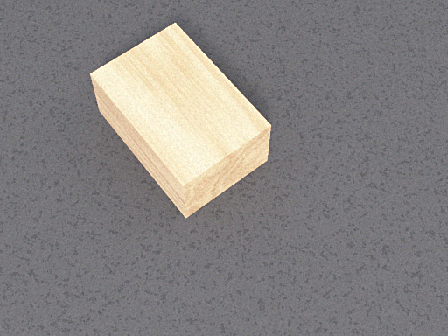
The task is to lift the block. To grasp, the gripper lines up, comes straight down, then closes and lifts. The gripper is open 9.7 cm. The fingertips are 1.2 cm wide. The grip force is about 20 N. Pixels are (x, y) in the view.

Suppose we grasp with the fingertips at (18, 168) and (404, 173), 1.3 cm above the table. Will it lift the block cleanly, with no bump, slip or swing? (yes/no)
no
